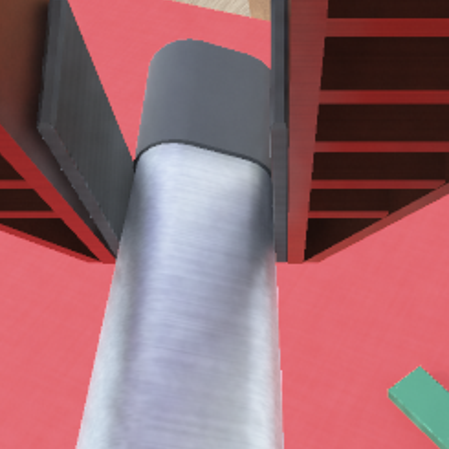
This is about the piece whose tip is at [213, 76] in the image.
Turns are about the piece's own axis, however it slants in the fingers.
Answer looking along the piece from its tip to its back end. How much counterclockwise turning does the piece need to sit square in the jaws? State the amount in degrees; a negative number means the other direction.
-20
